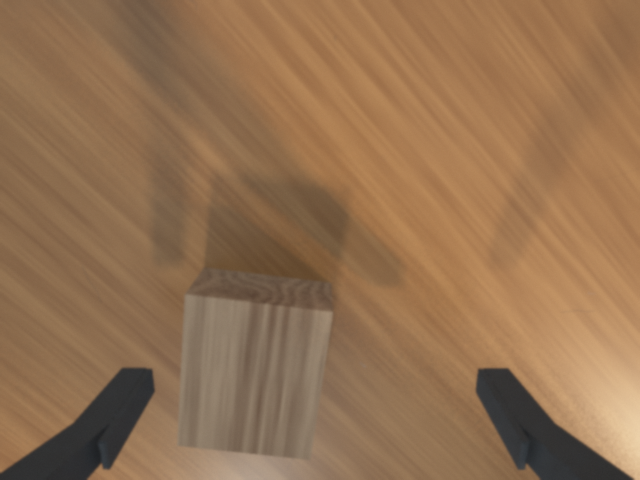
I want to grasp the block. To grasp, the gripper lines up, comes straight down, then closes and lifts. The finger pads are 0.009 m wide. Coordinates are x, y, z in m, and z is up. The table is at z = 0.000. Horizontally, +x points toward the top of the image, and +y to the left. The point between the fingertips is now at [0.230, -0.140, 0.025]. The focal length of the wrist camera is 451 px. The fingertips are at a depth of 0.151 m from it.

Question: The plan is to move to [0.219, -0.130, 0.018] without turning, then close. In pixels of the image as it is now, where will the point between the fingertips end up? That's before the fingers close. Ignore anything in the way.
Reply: [289, 396]

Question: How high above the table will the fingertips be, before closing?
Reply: 0.018 m

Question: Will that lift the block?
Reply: Yes
